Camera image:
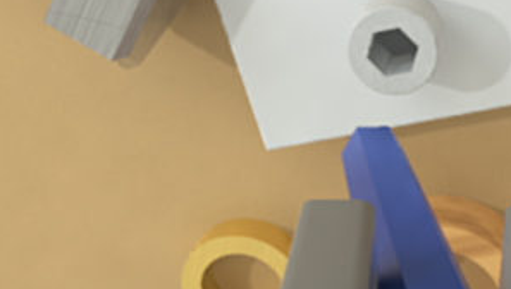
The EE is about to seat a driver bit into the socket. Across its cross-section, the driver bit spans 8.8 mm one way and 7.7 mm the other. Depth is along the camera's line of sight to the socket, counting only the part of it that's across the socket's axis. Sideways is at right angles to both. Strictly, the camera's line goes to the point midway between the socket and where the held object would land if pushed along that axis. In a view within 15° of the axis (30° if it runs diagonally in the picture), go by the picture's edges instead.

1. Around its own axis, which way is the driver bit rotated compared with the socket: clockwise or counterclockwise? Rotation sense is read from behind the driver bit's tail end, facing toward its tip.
clockwise
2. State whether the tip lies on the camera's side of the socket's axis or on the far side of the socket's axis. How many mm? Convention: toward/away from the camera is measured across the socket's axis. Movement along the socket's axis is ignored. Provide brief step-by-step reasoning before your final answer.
Tip at [372, 152], socket at [392, 52]
Gap along the axis ≈ 37.6 mm
Pushed straight in, it lands at [405, 60]
Its miss has a component of 2.7 px away from the camera
Scale that way ≈ 5.39 px/mm
Offset = 2.7 / 5.39 = 0.5 mm
Answer: far side, 0.5 mm
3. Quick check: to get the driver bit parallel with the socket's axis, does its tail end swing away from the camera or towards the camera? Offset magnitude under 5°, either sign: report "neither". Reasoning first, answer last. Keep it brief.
Tip at [372, 152]
30 mm back along its center line: [394, 216]
If it were straight, that would be at [331, 268]
The difference has a component of 62.6 px towards the camera
At about 7.75 px/mm, that's 62.6 / 7.75 = 8.1 mm
Its tail end leans asin(8.1 / 30) = 16° that way, so its tip points away from the camera
Answer: away
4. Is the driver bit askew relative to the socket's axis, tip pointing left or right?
left
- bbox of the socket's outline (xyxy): [366, 27, 417, 76]
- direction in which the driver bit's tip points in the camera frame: [-0.15, -0.25, 0.96]
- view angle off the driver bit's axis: 14°
